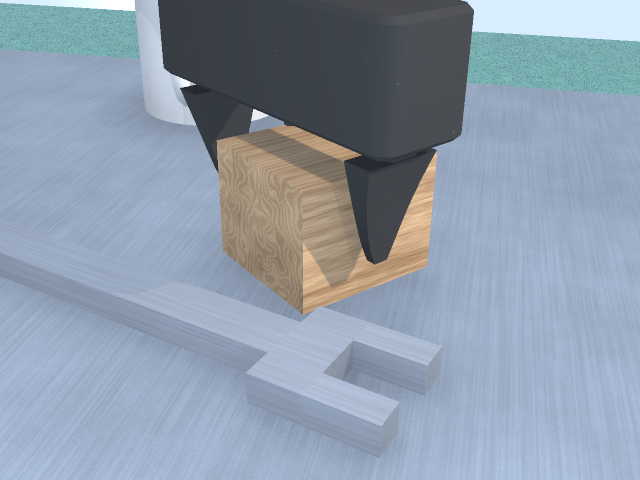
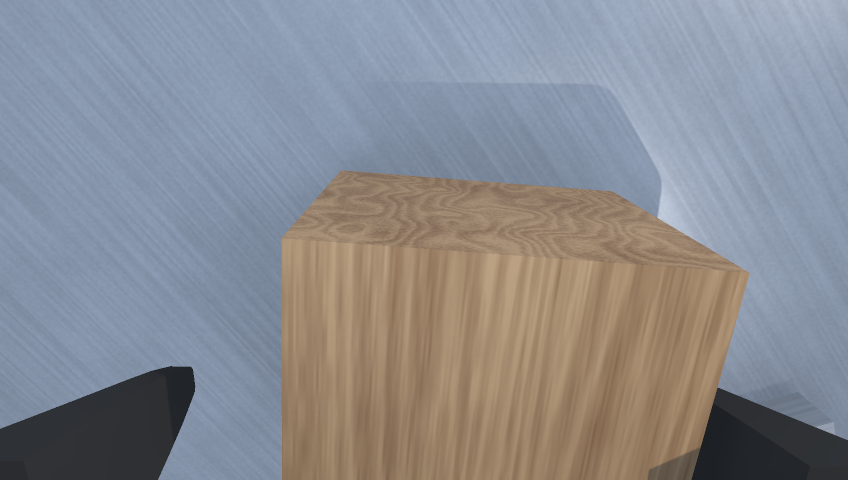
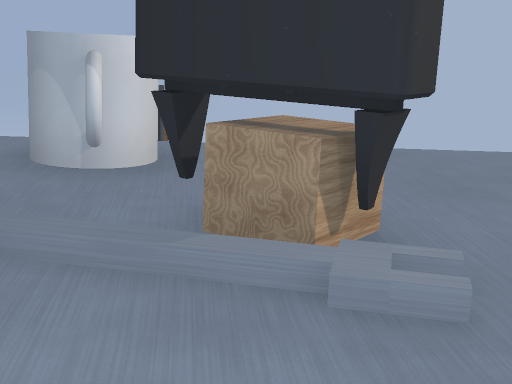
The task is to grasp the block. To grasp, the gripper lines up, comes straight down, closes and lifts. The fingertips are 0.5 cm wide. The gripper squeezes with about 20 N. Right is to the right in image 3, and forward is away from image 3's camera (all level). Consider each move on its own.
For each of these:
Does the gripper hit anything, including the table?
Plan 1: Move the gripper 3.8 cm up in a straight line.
No
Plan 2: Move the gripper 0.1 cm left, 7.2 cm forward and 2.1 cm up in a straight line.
Yes
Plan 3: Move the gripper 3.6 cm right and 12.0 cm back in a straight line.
Yes
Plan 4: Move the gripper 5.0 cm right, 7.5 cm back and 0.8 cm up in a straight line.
Yes
